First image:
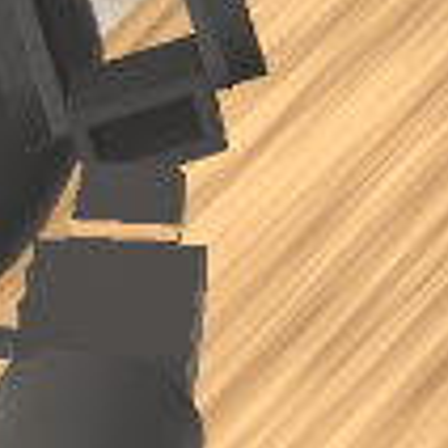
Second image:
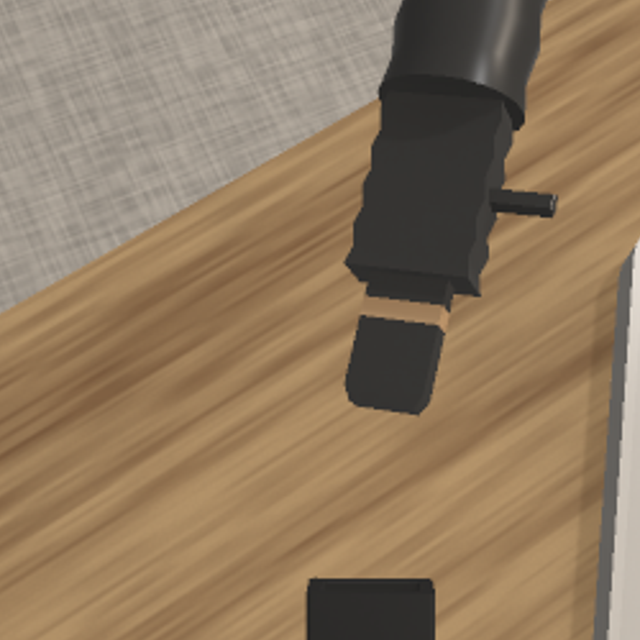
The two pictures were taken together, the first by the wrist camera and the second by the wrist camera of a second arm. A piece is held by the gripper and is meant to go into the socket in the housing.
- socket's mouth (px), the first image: (147, 133)
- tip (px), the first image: (135, 176)
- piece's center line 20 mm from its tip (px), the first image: (112, 311)
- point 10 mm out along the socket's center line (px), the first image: (149, 156)
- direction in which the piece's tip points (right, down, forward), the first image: [0.12, -0.55, 0.82]
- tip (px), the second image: (383, 407)
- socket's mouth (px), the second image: (370, 585)
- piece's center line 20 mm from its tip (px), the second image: (422, 236)
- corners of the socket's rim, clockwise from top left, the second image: (324, 581), (417, 582), (418, 590), (323, 589)
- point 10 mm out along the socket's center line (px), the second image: (371, 495)
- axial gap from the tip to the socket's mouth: 19.7 mm
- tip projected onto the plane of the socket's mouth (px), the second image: (381, 587)
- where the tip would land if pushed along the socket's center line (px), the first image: (133, 130)
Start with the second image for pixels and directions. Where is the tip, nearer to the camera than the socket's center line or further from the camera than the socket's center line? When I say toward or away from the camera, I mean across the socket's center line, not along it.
nearer
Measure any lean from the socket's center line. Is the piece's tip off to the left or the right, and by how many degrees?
The left, 12°
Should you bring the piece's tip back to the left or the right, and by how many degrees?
The right, 12°
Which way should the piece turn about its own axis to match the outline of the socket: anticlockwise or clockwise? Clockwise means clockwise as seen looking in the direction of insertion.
anticlockwise
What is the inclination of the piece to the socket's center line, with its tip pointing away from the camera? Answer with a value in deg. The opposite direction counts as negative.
-18
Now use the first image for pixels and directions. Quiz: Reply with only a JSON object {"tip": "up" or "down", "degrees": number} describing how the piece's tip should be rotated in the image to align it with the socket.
{"tip": "down", "degrees": 20}
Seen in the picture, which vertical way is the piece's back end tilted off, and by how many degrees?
Down, 20°
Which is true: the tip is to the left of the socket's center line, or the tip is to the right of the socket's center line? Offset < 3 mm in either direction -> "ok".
ok
